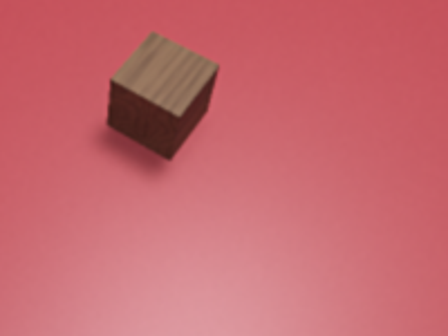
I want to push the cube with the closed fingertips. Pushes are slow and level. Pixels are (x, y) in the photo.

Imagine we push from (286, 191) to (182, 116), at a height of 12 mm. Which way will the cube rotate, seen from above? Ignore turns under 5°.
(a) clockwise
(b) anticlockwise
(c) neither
c
